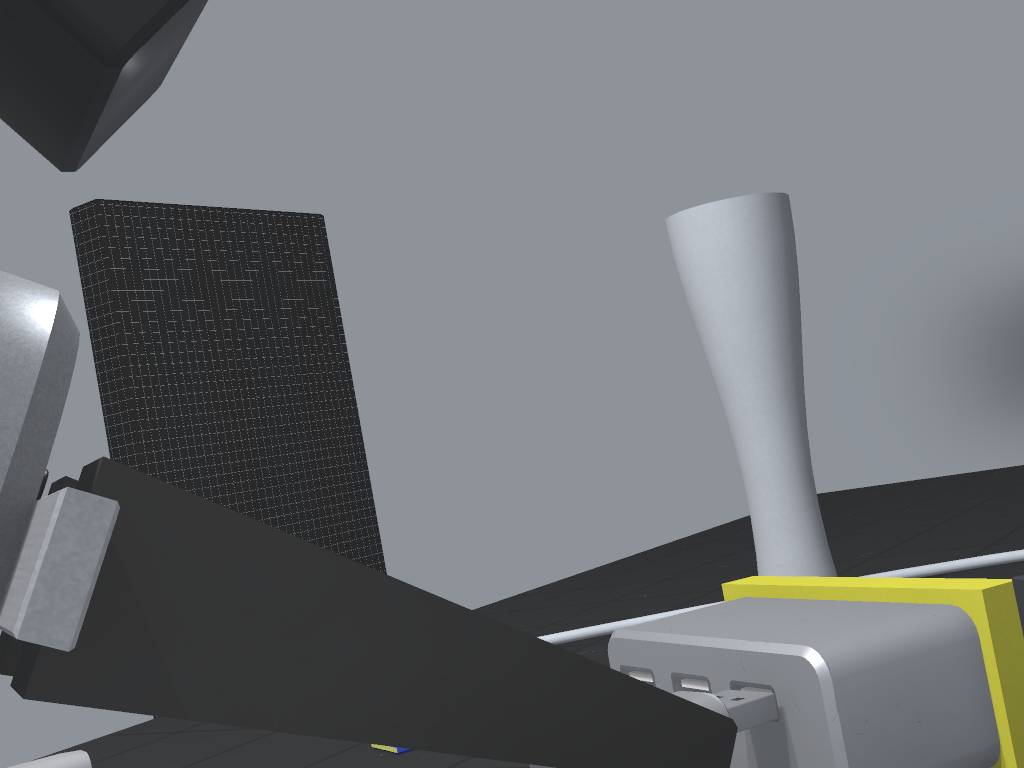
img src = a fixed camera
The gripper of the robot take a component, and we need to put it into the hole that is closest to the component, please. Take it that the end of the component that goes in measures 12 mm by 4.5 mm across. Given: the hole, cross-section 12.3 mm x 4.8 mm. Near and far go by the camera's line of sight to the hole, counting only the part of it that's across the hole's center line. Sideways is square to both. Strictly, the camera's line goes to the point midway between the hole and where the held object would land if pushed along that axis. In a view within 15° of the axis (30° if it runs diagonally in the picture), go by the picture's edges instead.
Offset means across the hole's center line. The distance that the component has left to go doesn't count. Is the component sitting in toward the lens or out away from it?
in

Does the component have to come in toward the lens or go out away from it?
out

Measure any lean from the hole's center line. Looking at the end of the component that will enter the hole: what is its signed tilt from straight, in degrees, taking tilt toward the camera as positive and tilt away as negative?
-9°

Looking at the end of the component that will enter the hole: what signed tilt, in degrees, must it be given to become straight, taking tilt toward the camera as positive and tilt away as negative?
9°

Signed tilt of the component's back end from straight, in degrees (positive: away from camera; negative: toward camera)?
-9°
